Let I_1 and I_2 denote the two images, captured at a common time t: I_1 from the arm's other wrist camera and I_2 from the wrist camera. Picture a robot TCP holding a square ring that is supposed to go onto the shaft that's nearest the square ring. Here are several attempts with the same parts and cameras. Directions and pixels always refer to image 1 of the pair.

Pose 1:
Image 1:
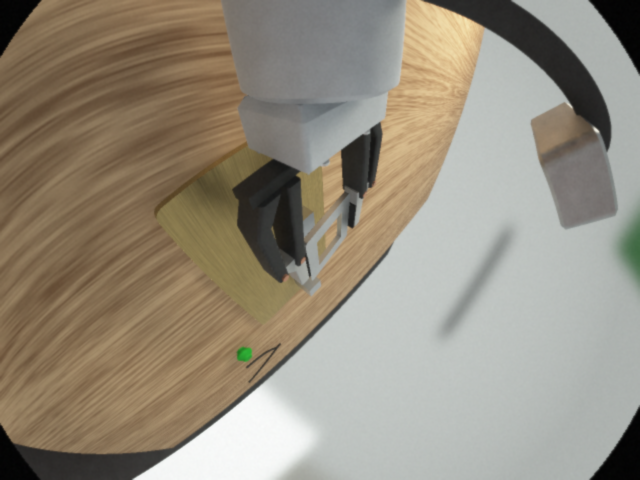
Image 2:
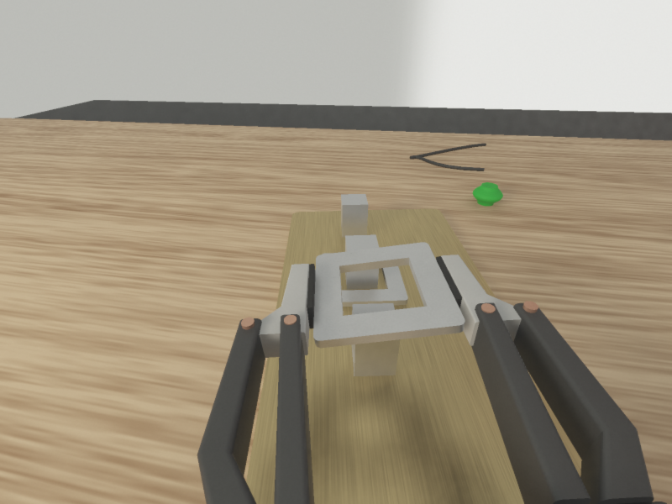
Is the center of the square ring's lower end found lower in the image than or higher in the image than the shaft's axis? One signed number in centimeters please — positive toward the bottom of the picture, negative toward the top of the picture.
-0.25
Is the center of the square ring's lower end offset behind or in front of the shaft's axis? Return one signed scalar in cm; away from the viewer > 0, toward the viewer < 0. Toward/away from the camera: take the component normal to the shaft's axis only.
-0.48
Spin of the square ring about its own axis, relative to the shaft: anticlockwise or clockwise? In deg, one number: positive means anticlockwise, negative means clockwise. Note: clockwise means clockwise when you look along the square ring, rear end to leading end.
0.0
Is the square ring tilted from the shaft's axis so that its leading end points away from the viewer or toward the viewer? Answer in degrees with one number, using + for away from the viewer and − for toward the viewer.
-2.8
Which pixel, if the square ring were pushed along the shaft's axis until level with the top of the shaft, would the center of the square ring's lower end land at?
(305, 223)

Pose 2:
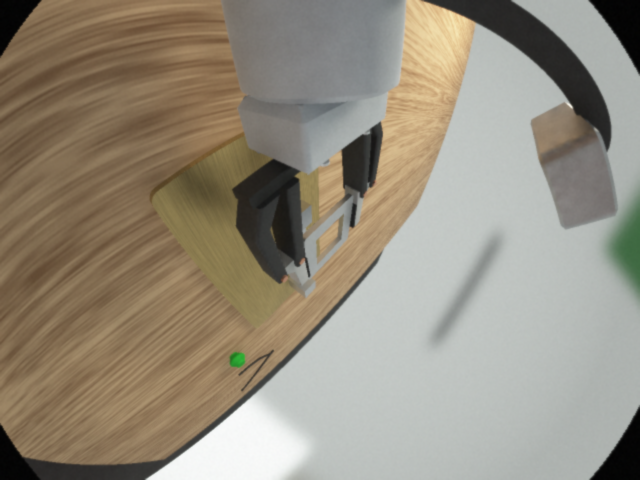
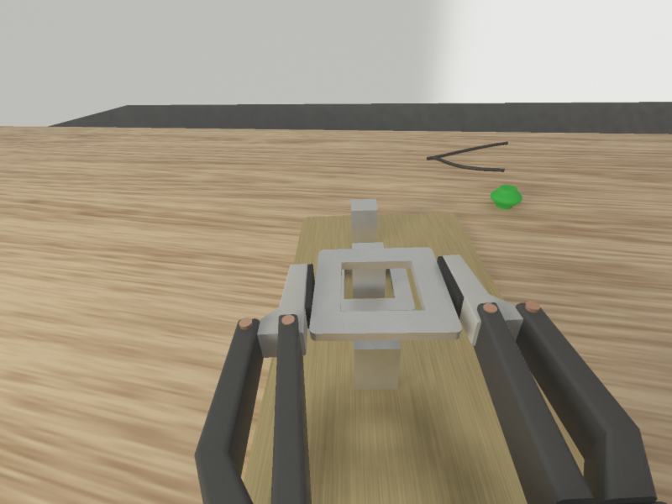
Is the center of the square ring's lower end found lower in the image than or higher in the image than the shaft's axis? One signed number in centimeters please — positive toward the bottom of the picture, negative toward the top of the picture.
0.12
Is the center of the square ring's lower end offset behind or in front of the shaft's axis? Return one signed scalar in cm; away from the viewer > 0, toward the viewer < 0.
0.00
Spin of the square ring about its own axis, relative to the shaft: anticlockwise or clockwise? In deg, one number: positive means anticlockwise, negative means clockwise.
0.0
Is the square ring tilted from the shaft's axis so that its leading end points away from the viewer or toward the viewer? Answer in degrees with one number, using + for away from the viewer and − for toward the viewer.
0.1
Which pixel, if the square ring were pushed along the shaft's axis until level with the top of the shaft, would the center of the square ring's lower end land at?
(302, 222)

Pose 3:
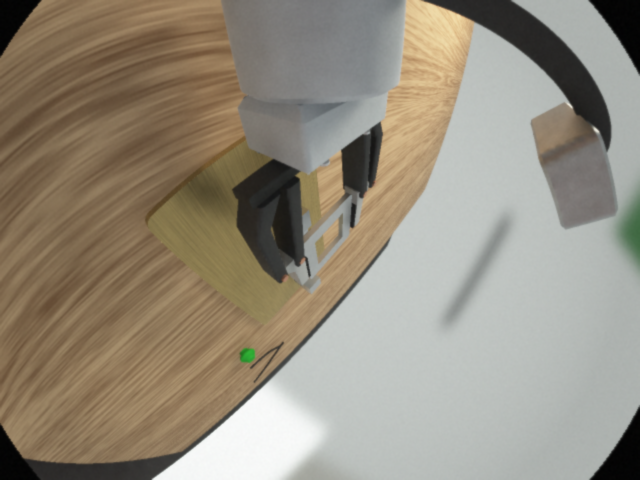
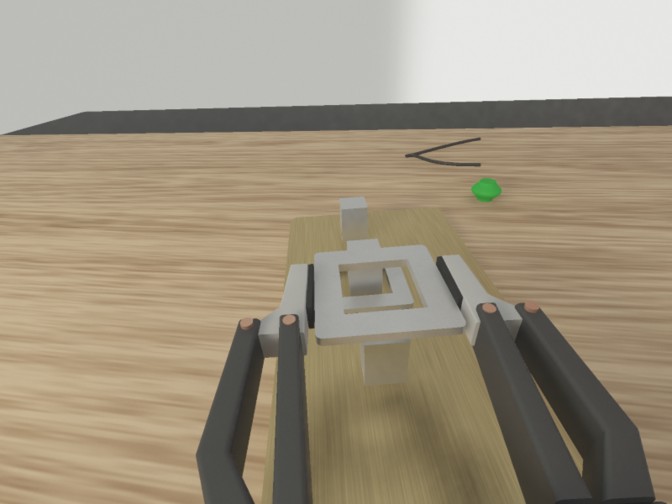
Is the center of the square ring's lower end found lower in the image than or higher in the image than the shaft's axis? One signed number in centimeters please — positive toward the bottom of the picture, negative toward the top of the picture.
-0.28
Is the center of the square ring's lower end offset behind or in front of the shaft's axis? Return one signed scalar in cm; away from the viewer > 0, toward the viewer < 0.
0.03
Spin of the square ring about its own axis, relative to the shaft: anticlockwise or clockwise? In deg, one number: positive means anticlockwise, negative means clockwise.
0.0
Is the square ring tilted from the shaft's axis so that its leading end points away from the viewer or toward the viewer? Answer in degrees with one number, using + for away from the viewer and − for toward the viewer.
0.0
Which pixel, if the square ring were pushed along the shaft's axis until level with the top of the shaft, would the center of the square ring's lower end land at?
(303, 223)

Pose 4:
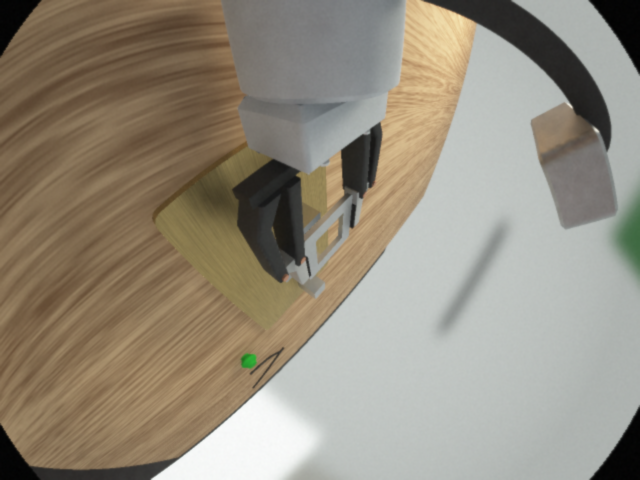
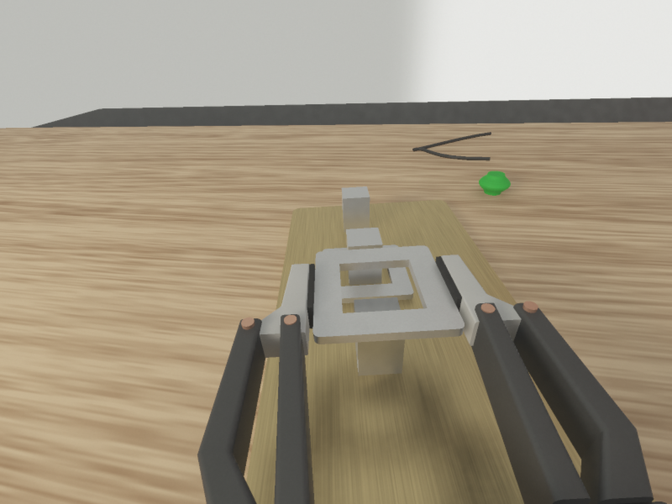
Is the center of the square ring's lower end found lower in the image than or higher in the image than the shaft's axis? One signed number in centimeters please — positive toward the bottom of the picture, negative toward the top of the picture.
0.00
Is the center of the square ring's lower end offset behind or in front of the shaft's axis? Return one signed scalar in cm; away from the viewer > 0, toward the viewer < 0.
0.00
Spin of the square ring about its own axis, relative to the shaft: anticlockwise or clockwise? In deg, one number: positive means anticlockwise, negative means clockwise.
0.0
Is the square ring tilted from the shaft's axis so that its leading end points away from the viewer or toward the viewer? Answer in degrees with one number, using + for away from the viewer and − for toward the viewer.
0.0
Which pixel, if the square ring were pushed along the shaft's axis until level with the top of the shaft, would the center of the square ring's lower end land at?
(312, 228)

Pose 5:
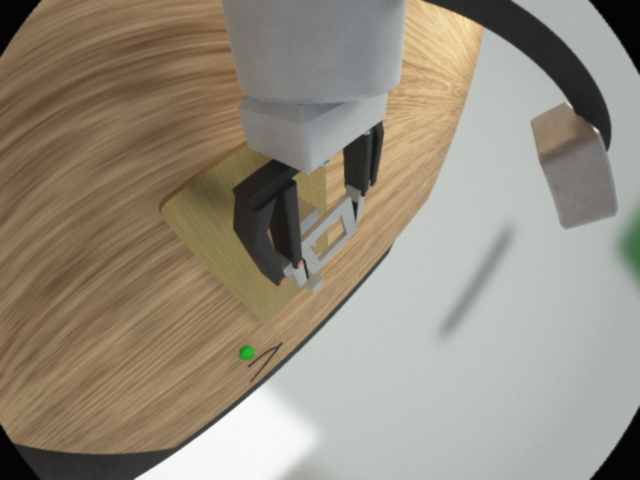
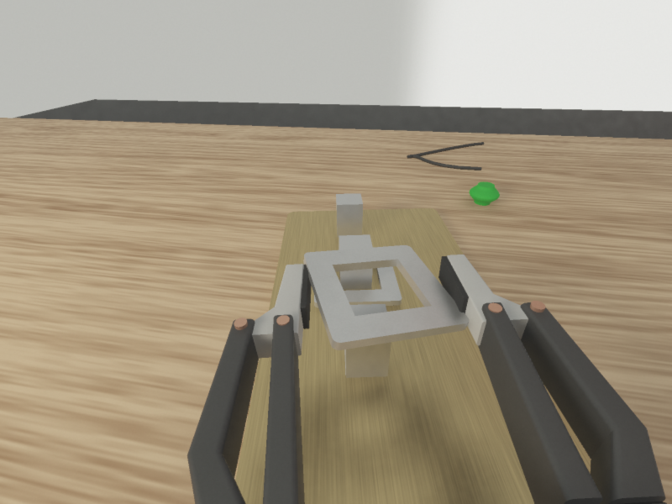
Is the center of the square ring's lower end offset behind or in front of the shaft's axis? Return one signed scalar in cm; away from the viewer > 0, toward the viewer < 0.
-0.53
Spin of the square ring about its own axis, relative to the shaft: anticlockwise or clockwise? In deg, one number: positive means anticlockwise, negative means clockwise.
13.9
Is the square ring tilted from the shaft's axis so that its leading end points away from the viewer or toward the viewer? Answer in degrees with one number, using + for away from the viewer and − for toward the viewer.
3.1
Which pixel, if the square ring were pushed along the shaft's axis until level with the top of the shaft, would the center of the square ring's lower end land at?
(306, 223)

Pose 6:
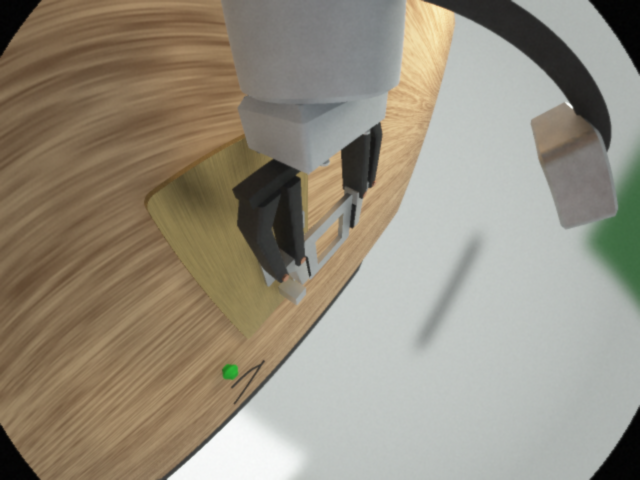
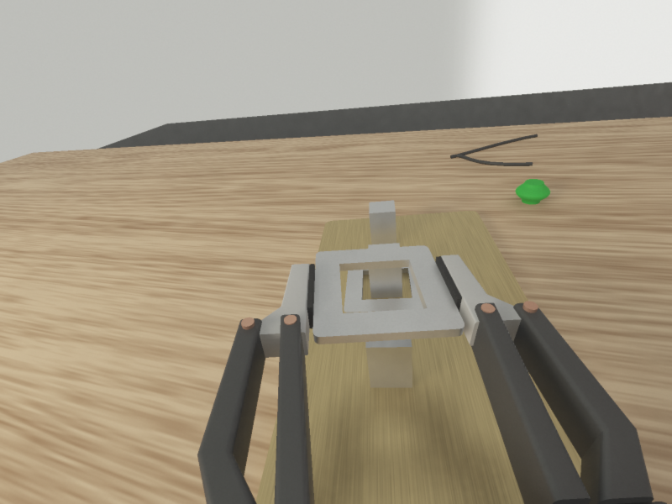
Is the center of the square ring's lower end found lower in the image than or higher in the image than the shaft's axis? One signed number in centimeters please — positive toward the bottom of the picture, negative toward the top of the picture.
-0.37
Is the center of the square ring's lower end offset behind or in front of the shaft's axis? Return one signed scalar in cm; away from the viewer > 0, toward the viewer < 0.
-0.07
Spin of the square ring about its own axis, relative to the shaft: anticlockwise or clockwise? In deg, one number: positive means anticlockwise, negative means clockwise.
7.0
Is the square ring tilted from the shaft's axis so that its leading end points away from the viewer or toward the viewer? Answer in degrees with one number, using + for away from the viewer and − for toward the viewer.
3.2
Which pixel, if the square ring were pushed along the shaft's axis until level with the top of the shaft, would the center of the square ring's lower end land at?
(298, 222)
